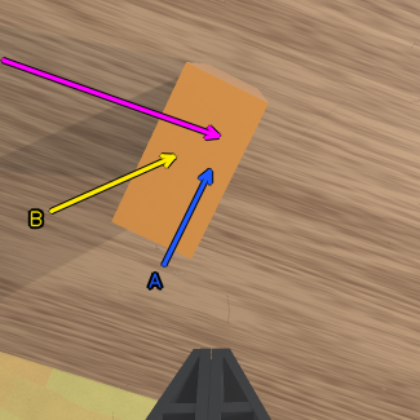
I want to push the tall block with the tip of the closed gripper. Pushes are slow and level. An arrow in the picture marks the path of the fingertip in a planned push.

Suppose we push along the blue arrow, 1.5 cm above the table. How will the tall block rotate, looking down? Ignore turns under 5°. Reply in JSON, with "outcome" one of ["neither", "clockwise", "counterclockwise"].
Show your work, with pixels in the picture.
The push goes from (164, 264) to (209, 171).
In the picture, it goes mostly up.
The center of mass is at (201, 139). Projected to the push's height, it's at (207, 128).
The push's line passes right of the center of mass.
Pushing up, right of the center of mass, turns it counterclockwise.
Answer: {"outcome": "counterclockwise"}
